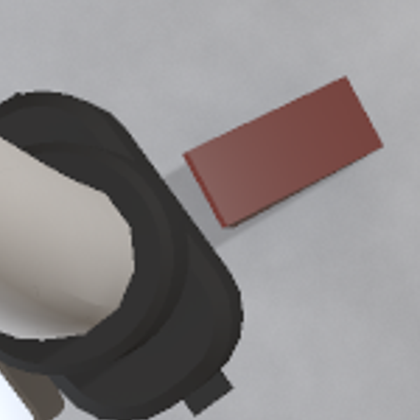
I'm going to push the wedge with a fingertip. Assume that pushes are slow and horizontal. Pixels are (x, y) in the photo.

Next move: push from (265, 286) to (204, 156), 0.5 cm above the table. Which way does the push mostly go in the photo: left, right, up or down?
up

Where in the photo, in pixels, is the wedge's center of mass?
(264, 162)

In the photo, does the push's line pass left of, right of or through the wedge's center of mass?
Left of it

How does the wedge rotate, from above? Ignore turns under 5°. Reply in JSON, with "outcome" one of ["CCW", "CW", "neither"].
{"outcome": "CW"}
